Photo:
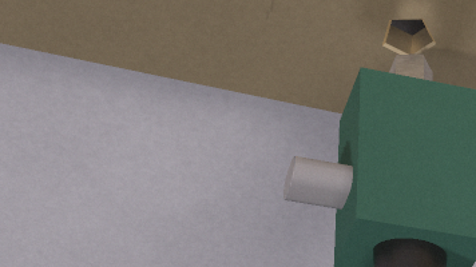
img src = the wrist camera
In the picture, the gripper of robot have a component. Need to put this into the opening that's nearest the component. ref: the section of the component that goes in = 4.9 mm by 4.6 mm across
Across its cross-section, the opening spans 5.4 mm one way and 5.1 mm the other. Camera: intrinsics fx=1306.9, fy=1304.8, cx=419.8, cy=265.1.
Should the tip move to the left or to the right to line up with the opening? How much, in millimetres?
0 mm
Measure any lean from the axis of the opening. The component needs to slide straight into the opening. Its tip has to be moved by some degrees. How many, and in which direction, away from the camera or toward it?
7.7 degrees, away from the camera.
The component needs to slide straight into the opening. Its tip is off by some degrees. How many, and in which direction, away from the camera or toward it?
7.7 degrees, toward the camera.
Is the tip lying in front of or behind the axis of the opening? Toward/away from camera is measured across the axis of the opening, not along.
behind
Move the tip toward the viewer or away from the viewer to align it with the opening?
toward
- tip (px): (410, 66)
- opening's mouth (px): (408, 37)
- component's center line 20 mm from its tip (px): (410, 214)
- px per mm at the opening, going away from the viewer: 7.0
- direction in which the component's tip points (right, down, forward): [0.00, -0.84, 0.54]
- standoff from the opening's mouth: 3 mm
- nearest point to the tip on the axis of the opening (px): (407, 53)
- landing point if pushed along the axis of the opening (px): (411, 50)
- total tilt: 8.5°
